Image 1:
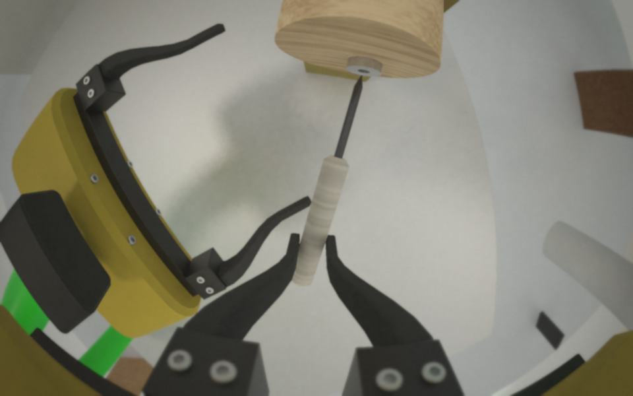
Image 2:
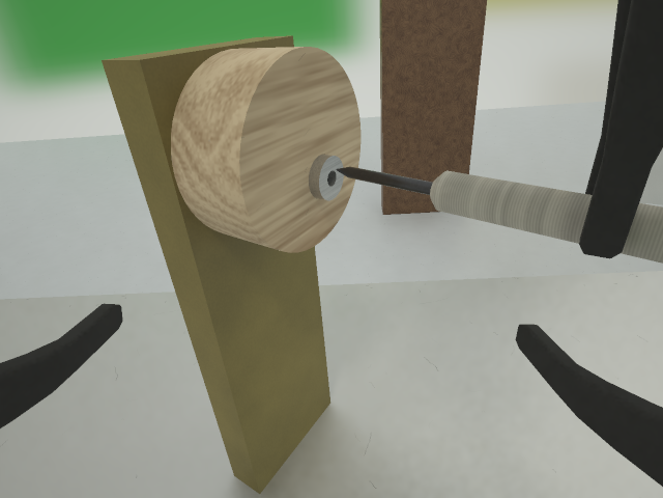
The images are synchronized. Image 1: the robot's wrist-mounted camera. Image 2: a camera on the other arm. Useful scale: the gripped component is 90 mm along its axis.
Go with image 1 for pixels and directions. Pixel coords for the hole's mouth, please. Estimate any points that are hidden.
x=363, y=71

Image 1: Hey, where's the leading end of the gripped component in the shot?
x=361, y=75

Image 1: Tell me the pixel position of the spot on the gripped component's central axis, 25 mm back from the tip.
x=343, y=138

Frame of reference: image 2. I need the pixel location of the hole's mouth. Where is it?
x=331, y=178

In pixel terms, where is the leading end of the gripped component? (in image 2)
x=336, y=169

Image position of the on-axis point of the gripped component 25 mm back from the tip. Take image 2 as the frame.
x=410, y=184

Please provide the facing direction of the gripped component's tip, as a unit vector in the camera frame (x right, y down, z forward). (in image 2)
[-0.75, -0.27, 0.60]

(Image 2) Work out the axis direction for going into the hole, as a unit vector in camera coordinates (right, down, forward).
[-0.83, -0.23, 0.51]

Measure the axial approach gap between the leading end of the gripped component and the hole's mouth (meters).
0.0027

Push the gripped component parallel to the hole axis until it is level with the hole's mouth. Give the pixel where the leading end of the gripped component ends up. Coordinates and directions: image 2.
x=329, y=168

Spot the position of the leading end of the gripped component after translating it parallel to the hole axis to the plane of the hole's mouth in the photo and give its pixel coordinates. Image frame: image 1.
x=362, y=68

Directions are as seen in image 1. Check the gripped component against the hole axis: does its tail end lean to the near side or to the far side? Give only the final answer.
Near side

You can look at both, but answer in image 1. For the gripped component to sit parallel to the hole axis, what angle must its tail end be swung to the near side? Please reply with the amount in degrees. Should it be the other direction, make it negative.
-2

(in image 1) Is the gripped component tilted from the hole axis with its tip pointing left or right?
Right

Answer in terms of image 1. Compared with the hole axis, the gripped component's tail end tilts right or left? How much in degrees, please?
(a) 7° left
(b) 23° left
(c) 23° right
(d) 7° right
a

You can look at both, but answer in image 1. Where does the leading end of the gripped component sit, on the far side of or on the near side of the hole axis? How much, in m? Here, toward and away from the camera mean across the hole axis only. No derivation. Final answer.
0.0037 m to the near side

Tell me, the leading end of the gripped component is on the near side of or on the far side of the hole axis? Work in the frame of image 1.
Near side

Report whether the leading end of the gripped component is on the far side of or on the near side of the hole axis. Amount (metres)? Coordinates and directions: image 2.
0.0024 m to the near side
